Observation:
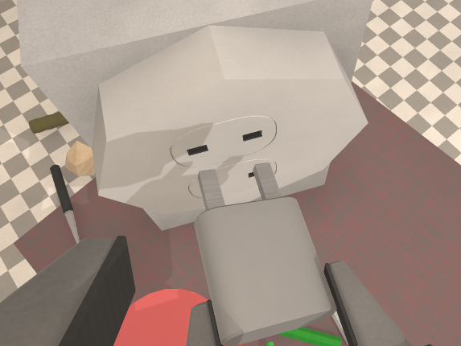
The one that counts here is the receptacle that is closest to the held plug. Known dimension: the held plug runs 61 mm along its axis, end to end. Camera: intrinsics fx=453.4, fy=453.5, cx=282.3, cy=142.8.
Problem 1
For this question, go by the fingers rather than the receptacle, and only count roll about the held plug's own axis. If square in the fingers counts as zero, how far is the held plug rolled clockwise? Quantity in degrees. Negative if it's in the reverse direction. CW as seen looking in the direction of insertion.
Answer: +17

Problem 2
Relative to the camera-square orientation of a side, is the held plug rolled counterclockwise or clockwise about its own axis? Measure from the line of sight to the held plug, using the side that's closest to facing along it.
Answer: Clockwise

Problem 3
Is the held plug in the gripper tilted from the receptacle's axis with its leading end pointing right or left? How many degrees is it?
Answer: Left, 1 degree

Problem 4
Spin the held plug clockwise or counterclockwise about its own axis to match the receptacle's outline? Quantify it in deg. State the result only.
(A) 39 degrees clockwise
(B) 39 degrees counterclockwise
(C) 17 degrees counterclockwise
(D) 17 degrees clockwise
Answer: C

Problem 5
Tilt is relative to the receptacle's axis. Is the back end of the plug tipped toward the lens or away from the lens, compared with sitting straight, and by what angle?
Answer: Toward the lens, 7°

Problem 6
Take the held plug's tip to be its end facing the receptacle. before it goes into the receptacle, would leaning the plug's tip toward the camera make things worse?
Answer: no

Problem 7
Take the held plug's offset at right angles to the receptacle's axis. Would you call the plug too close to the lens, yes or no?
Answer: No

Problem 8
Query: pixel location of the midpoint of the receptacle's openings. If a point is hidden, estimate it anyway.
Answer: [225, 143]

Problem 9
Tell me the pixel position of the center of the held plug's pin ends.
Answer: [234, 168]

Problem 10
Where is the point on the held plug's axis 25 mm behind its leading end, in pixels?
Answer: [251, 226]

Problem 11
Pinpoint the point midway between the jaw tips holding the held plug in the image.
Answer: [269, 285]

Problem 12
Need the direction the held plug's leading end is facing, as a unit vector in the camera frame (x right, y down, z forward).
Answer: [-0.30, -0.80, 0.52]

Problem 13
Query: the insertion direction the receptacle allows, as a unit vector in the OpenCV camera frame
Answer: [-0.29, -0.86, 0.42]

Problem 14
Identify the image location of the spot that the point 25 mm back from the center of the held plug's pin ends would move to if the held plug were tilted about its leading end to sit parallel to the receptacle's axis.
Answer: [251, 229]

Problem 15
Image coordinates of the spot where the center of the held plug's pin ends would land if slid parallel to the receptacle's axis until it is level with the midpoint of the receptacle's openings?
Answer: [227, 144]
